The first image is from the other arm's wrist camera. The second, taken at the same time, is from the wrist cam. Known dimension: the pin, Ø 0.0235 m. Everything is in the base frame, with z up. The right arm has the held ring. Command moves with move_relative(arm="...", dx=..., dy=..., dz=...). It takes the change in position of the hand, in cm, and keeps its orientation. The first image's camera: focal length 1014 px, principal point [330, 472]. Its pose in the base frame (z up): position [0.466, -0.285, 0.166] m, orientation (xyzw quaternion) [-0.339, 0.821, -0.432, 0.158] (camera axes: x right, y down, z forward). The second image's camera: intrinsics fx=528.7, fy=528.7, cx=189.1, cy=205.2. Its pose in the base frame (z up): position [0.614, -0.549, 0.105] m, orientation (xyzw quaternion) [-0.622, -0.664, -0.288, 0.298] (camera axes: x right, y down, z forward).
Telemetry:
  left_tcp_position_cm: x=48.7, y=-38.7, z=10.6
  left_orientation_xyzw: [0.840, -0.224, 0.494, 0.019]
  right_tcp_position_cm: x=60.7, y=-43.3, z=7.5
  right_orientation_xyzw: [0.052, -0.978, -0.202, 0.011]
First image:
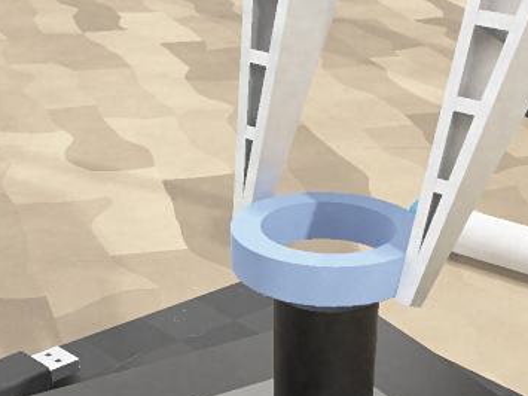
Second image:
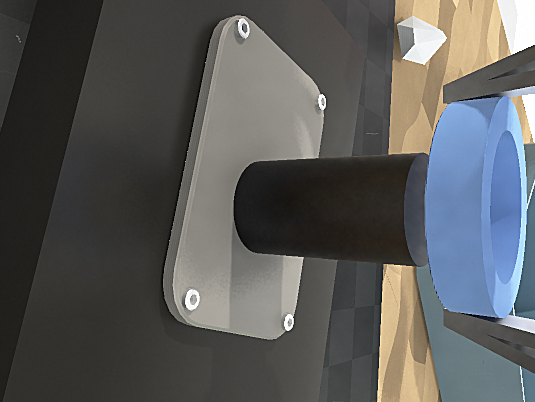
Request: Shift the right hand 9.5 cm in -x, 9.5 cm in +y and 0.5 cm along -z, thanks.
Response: move_relative(arm="right", dx=-9.5, dy=9.5, dz=-0.5)
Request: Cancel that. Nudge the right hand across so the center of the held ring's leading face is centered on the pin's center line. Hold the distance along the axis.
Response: move_relative(arm="right", dx=0.1, dy=-0.1, dz=0.0)
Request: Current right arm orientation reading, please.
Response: [0.052, -0.978, -0.202, 0.011]
